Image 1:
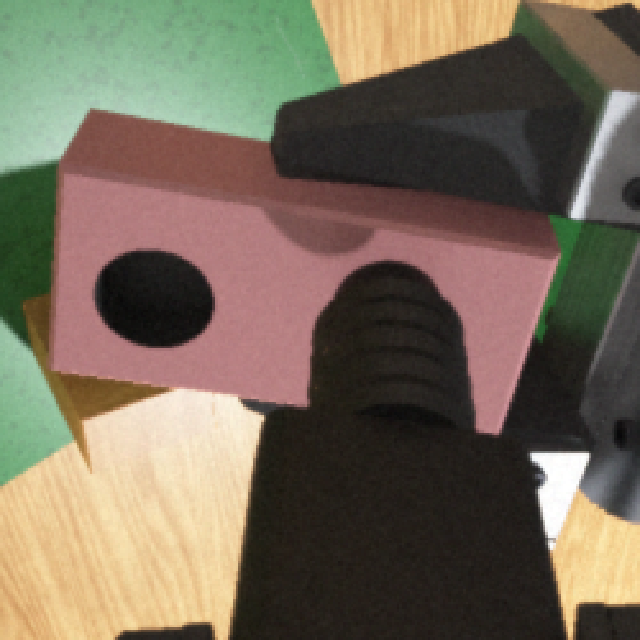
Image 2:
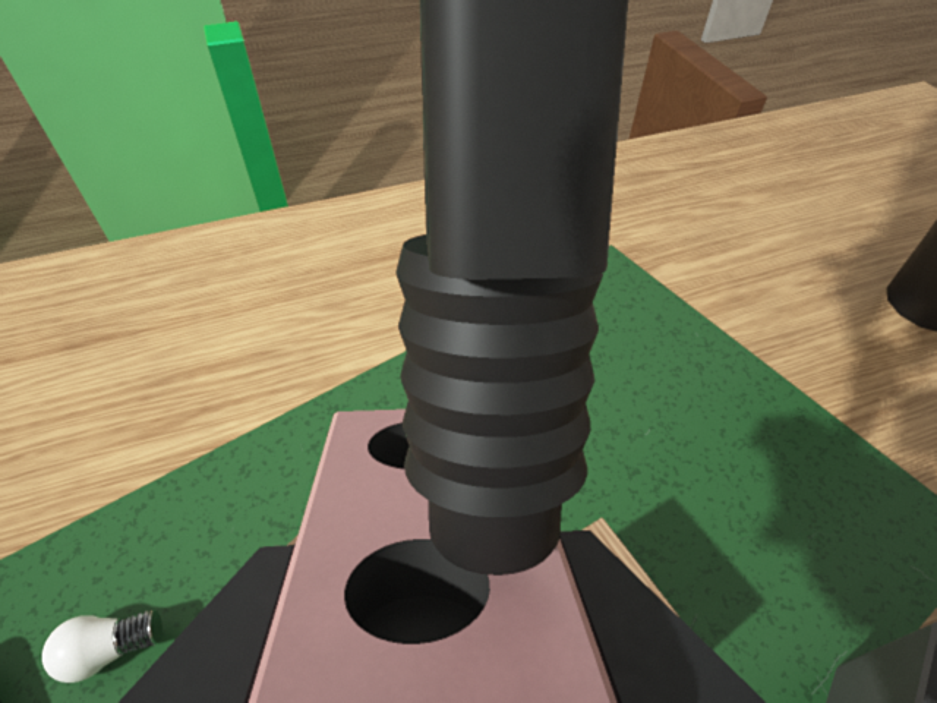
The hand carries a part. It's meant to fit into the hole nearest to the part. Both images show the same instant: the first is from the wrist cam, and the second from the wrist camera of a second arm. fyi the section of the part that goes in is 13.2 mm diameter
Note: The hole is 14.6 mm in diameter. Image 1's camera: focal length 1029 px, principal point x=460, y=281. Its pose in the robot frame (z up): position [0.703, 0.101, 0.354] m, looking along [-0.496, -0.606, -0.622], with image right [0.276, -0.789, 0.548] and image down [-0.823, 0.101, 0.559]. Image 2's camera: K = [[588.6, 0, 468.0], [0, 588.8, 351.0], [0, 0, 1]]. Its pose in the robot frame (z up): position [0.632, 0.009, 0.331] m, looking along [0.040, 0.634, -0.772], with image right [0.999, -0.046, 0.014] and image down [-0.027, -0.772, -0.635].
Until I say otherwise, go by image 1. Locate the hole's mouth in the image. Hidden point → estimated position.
x=386, y=336
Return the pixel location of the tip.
x=387, y=304
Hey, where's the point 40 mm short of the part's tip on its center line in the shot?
x=395, y=552
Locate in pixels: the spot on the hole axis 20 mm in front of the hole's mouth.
x=389, y=438
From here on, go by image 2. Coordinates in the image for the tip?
x=494, y=531
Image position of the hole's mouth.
x=417, y=585
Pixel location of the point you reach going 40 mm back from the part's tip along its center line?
x=501, y=103
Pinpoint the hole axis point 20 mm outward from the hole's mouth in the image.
x=411, y=405
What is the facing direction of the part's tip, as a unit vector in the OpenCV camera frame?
[0.00, 0.94, 0.35]
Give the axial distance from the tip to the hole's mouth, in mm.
4.8 mm
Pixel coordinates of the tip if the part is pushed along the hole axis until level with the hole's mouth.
x=493, y=570
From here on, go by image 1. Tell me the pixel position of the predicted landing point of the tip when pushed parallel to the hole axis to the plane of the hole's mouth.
x=386, y=283
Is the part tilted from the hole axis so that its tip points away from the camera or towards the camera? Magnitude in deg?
0°
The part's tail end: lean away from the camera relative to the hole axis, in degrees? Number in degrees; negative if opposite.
0
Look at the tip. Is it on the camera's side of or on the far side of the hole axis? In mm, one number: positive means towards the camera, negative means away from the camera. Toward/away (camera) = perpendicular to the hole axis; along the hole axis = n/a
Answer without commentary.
8.0
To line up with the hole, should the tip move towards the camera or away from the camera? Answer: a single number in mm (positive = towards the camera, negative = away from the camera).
-8.0
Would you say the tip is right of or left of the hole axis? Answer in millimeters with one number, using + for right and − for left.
0.3
